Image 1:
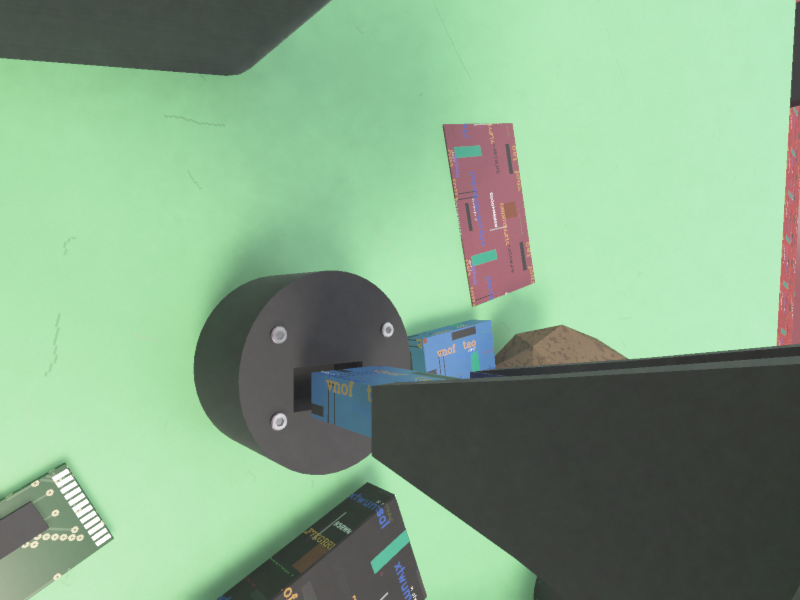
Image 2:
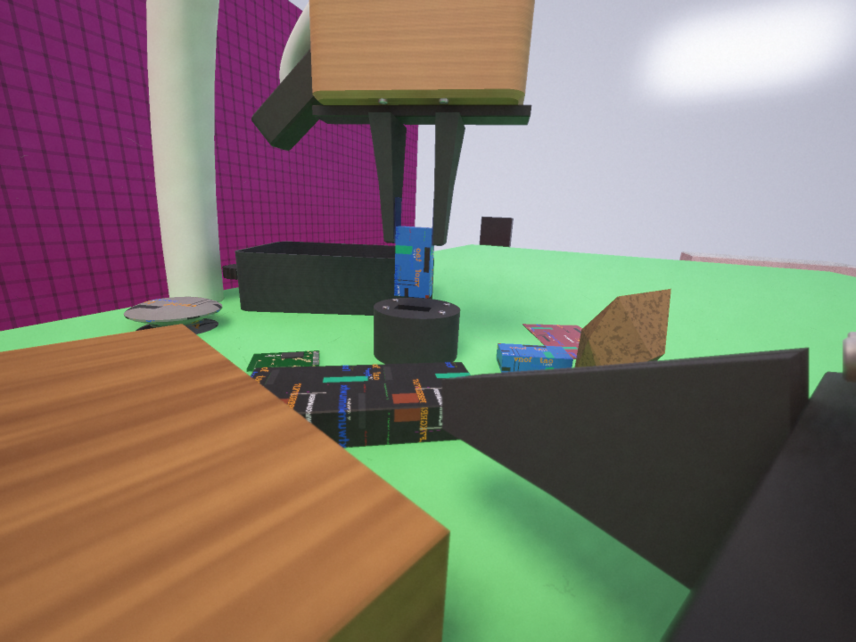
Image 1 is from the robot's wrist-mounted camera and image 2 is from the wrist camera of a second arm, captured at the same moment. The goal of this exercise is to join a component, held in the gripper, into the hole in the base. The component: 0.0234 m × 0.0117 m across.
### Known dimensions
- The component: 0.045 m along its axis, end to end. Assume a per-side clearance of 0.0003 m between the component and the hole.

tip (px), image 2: [413, 295]
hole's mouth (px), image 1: [329, 385]
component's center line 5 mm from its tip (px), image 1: [358, 392]
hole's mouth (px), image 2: [412, 308]
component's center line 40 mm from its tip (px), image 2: [415, 235]
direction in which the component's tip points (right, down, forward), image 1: [-0.66, 0.00, 0.75]
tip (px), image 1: [347, 389]
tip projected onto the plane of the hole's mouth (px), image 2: [412, 308]
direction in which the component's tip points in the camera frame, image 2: [-0.05, 0.96, 0.28]
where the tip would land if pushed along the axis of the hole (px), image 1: [329, 385]
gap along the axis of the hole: 0.0089 m
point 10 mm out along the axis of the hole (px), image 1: [349, 390]
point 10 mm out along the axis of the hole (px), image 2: [413, 293]

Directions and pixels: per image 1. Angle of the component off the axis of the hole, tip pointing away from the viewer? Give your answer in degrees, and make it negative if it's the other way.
0
